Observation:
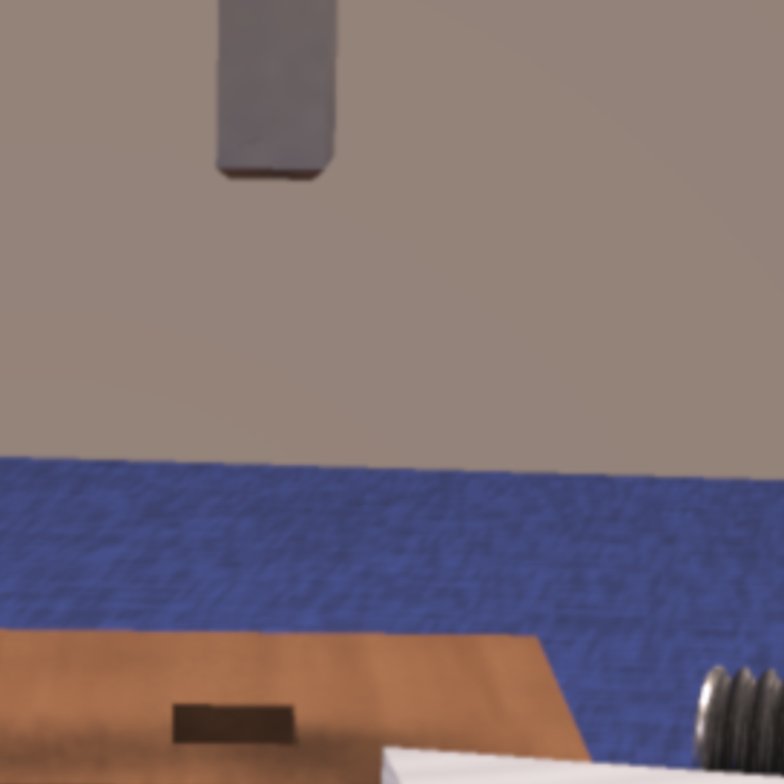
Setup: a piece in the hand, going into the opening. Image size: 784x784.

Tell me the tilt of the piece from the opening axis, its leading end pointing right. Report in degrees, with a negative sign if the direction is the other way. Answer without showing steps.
0.0
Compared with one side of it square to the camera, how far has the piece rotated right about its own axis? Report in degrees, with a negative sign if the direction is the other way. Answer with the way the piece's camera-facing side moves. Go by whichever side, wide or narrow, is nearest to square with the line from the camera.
-3.3
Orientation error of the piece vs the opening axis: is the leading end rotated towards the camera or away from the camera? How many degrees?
0.0°
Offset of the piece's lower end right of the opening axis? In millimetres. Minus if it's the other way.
2.8
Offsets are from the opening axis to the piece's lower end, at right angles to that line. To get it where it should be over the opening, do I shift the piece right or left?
left
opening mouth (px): (234, 723)
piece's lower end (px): (276, 173)
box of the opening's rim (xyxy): [171, 703, 299, 744]
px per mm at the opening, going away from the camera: 2.1
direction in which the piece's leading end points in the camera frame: [-0.01, 0.98, 0.21]
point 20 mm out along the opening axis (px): (237, 489)
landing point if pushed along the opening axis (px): (266, 724)
